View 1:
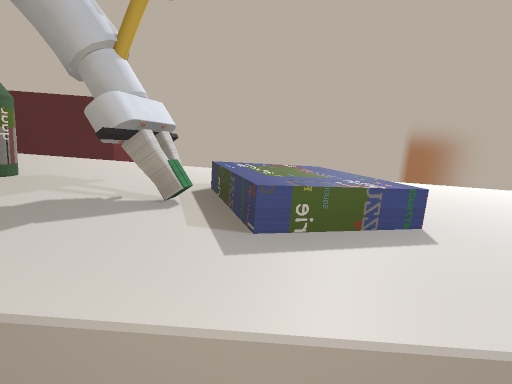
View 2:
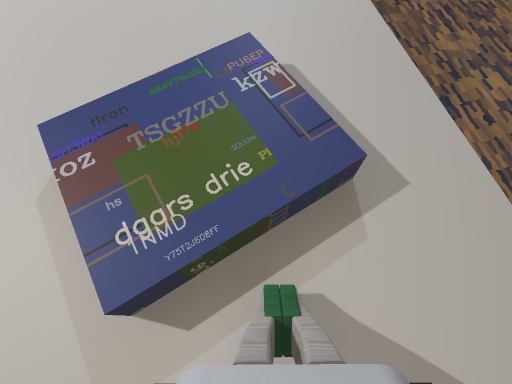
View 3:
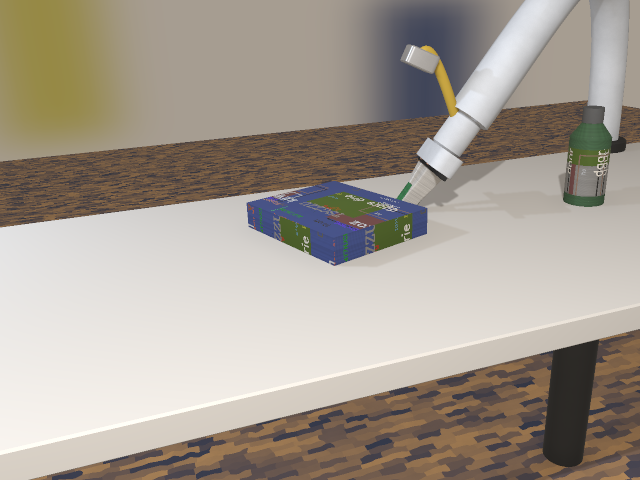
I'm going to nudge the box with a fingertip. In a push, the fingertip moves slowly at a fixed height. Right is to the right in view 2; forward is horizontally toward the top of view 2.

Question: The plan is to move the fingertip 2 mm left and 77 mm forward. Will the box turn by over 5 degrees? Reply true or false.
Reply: true

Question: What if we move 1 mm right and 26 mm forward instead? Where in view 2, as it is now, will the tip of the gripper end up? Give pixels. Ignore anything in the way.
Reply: [279, 260]
